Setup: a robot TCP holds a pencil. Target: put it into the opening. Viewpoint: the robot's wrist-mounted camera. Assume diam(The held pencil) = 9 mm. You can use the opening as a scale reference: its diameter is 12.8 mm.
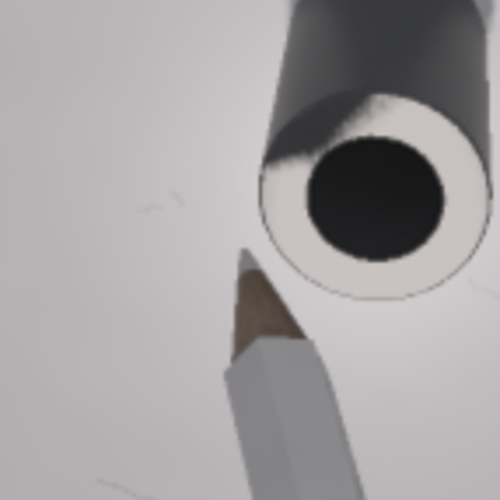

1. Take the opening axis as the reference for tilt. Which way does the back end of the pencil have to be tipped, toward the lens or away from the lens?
Toward the lens

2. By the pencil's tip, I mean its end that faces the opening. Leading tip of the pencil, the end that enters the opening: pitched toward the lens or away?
Toward the lens

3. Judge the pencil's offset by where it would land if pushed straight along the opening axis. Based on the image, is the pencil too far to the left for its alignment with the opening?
Yes

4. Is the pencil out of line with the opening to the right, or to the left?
left

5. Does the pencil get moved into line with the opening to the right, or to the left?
right

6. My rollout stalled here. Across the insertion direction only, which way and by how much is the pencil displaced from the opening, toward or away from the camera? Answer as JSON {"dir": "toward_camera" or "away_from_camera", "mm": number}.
{"dir": "away_from_camera", "mm": 2.7}

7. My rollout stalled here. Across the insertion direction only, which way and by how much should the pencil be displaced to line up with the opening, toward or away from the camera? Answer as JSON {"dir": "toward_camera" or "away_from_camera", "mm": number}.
{"dir": "toward_camera", "mm": 2.7}

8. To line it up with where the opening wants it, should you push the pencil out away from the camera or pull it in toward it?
Pull in

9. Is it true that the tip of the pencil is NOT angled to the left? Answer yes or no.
no

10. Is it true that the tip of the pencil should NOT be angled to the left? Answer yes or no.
yes

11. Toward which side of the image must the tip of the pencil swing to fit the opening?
Right
